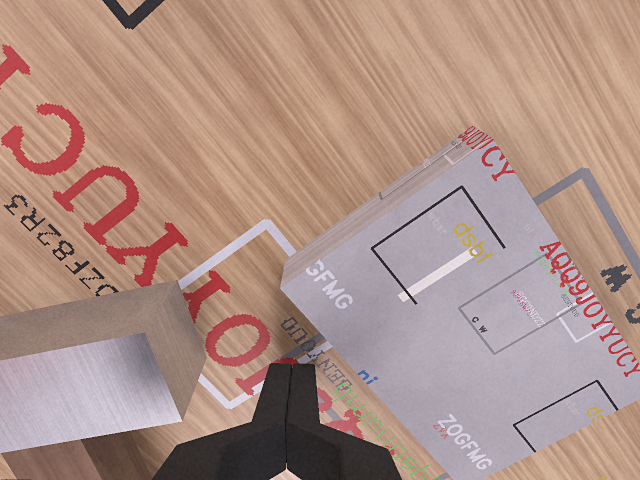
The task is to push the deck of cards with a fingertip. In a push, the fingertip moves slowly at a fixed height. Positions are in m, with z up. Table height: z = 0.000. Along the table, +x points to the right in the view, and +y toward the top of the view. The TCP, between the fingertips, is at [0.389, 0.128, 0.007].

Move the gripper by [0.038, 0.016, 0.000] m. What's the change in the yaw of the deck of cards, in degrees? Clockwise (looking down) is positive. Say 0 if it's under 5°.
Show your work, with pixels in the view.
The push goes from [292, 386] to [421, 343].
In the view, it goes mostly right.
The center of mass is at [466, 323].
The push's line passes through the center of mass.
Pushing right, through the center of mass, slides it with almost no turn.
Answer: 0

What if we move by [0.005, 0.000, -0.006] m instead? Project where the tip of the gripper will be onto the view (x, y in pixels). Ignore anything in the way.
[308, 373]

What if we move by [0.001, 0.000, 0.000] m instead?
[295, 386]

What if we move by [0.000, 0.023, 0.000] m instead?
[290, 319]
